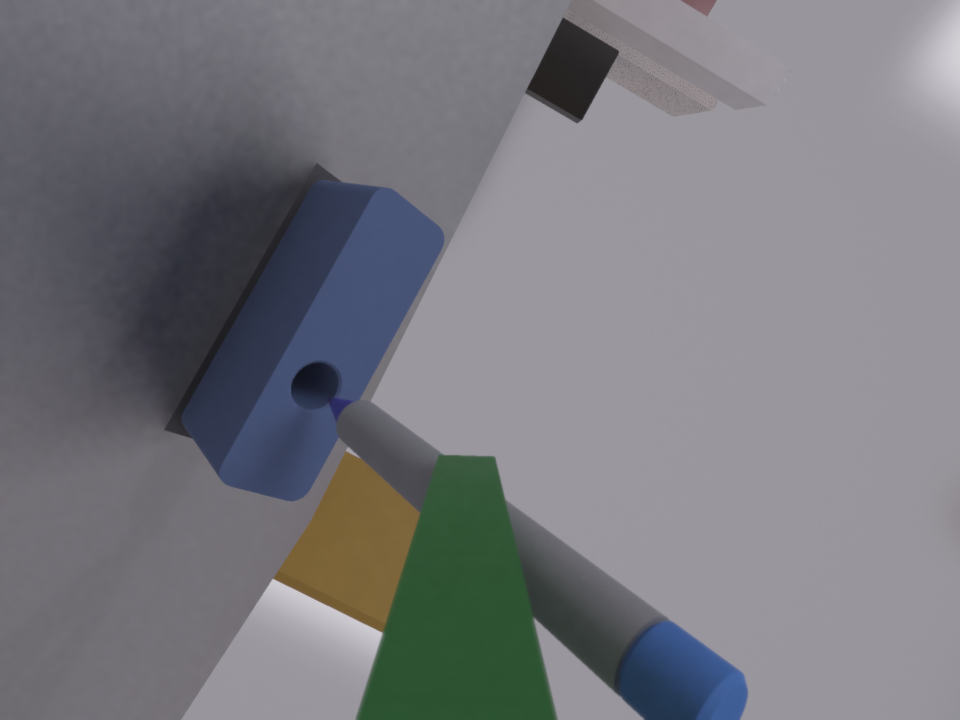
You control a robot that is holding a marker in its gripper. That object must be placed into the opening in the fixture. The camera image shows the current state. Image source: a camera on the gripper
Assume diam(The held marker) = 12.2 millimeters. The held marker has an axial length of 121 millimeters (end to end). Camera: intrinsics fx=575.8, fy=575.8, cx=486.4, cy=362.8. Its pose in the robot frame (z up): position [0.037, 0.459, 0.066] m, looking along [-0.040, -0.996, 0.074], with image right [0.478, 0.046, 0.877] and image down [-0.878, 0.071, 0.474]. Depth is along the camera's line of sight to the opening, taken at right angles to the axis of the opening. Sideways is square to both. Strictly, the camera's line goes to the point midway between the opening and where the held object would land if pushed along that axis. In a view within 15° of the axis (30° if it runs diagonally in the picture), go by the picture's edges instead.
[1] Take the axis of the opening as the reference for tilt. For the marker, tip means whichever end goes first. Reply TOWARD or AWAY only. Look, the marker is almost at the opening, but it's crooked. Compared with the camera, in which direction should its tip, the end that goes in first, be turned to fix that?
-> TOWARD
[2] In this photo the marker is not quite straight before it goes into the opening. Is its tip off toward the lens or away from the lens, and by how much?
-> Away from the lens, 2°
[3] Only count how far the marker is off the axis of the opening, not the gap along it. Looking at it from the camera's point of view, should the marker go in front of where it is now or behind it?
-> front
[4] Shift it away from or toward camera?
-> Toward
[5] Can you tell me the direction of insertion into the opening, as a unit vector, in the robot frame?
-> [-0.08, -0.77, -0.63]
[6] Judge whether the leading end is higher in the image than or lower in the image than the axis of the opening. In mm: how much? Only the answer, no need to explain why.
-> Lower, 0.4 mm
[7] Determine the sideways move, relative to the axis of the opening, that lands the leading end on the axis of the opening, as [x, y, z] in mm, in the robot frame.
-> [0.7, 0.6, -0.8]
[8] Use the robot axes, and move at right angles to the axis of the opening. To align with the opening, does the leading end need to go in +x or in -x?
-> +x
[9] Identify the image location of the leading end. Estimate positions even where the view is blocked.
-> (329, 398)
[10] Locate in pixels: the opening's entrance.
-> (316, 387)
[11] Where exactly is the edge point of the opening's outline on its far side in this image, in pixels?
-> (333, 400)
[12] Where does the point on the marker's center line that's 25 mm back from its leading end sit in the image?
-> (369, 431)
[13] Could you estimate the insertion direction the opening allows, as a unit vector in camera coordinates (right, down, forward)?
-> [-0.63, -0.28, 0.72]
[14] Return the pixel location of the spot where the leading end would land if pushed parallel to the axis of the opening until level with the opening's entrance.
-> (318, 390)
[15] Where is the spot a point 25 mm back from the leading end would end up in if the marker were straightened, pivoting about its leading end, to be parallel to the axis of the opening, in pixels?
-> (373, 431)
